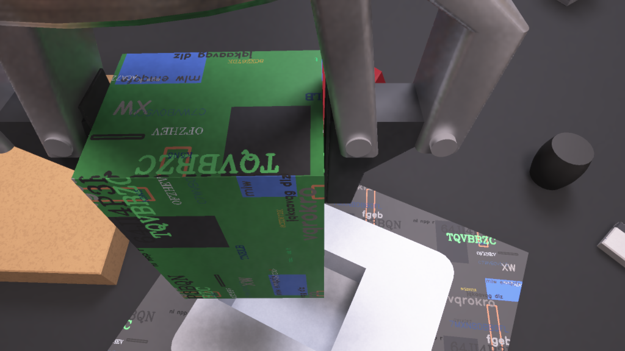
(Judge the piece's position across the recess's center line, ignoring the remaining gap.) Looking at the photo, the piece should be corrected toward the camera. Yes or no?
Yes
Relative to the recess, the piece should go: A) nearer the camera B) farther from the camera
A
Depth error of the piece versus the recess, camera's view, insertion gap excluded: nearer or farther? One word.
farther
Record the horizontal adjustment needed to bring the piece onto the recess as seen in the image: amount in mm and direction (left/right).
8.6 mm right
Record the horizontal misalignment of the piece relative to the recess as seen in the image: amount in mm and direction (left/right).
8.6 mm left
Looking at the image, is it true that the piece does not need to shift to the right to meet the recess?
No
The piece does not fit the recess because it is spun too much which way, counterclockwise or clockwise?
counterclockwise
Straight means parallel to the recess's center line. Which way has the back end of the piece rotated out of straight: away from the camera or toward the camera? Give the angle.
Away from the camera, 3°
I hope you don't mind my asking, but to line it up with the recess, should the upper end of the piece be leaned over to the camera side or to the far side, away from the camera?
Camera side
